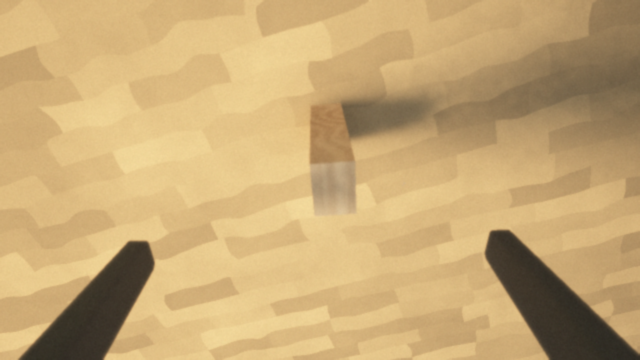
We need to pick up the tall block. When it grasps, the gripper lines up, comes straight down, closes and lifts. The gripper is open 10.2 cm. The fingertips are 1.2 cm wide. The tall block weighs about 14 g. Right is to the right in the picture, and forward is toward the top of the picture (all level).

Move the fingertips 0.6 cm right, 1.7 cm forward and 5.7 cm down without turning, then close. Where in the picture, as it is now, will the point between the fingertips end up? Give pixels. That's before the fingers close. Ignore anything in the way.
(332, 130)

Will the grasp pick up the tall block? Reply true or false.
true

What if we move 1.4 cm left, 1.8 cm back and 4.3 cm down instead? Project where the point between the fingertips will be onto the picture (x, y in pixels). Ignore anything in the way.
(285, 217)

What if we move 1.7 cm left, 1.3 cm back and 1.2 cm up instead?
(263, 312)

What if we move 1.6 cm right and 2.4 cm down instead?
(361, 204)

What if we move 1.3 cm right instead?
(364, 246)

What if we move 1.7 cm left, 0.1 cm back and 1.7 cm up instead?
(255, 293)

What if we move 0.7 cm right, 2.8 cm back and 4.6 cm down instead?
(333, 232)

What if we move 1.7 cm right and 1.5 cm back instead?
(372, 284)
